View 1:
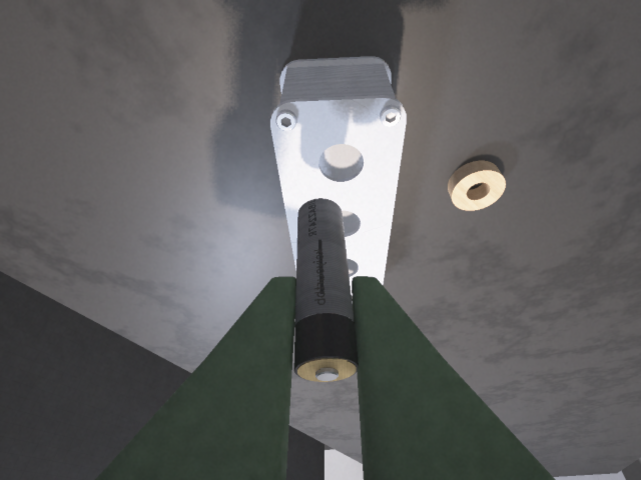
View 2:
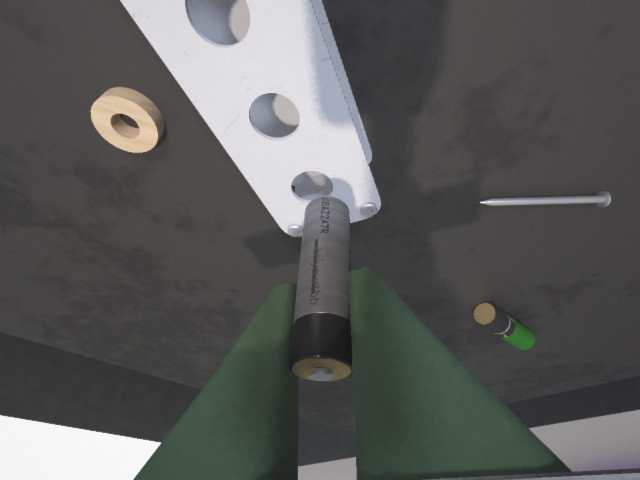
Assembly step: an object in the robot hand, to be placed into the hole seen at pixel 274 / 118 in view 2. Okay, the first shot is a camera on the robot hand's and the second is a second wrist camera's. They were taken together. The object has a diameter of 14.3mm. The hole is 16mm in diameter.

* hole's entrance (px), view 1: (341, 224)
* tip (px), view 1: (320, 214)
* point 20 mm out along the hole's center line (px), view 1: (343, 261)
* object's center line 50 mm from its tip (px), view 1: (326, 371)
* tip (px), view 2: (327, 212)
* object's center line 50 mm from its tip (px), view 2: (321, 370)
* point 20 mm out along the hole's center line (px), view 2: (267, 153)
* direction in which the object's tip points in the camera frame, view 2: [0.03, -0.74, 0.68]
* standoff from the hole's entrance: 0.0210 m
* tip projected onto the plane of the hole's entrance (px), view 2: (326, 173)
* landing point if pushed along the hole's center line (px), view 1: (320, 175)
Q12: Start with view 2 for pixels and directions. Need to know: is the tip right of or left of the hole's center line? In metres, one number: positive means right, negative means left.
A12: 0.0189
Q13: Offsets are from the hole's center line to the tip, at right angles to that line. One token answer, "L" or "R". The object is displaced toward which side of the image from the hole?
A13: R
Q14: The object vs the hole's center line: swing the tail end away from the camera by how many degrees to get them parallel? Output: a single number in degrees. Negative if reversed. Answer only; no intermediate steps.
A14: -1
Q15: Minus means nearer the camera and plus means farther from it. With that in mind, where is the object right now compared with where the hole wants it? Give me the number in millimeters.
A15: +19.2 mm
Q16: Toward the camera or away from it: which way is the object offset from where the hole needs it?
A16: Away
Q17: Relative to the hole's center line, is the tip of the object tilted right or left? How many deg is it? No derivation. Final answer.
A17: right, 2 degrees
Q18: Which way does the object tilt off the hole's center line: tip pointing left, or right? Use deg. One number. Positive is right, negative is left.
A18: 2
